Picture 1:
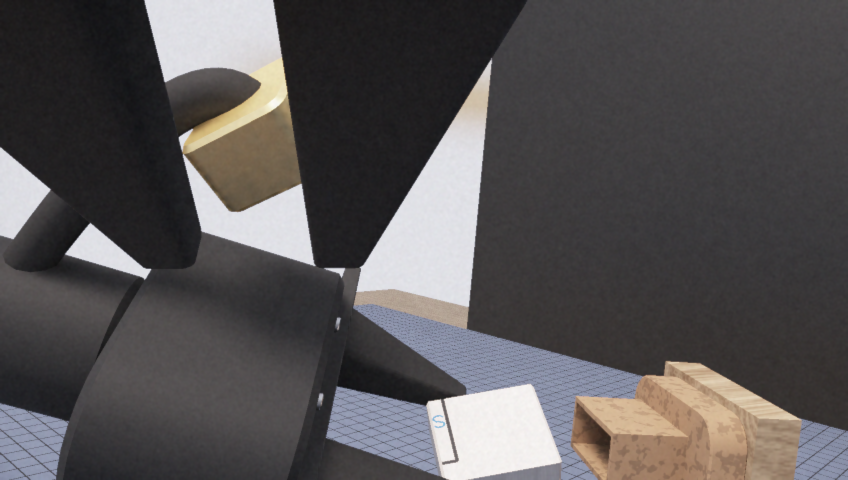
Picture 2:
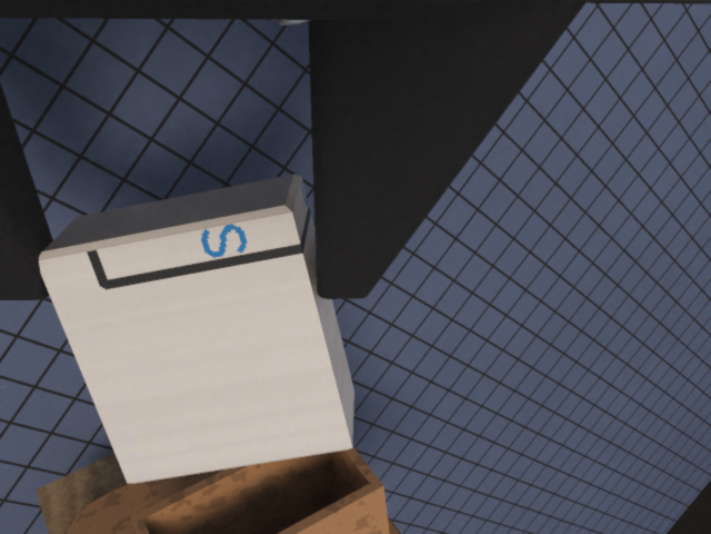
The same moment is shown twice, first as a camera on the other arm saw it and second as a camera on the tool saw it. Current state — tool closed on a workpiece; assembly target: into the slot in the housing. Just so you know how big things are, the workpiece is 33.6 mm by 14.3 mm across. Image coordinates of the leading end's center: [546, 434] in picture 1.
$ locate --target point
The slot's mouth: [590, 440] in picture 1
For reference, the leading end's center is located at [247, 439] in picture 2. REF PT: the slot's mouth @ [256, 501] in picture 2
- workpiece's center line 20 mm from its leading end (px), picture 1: [488, 445]
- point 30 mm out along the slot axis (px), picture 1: [503, 436]
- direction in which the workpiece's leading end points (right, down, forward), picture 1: [0.98, -0.15, 0.09]
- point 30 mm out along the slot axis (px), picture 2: [220, 367]
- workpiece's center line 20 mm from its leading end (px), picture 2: [210, 326]
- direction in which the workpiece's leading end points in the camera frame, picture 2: [0.20, 0.89, 0.40]
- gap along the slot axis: 15 mm
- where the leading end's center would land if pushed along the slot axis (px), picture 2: [263, 501]
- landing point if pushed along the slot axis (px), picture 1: [589, 436]
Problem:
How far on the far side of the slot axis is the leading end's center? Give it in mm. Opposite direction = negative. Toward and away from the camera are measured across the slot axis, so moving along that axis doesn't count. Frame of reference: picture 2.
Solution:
-1
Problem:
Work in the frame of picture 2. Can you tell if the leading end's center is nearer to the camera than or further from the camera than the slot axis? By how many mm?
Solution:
1 mm nearer
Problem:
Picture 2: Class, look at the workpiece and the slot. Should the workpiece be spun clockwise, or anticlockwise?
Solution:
anticlockwise
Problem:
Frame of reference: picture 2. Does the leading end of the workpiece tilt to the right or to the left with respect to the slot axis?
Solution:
right
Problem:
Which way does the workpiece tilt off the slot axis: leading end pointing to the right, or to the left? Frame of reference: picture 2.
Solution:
right
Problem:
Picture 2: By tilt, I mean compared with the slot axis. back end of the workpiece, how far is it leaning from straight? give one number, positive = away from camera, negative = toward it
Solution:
+13°
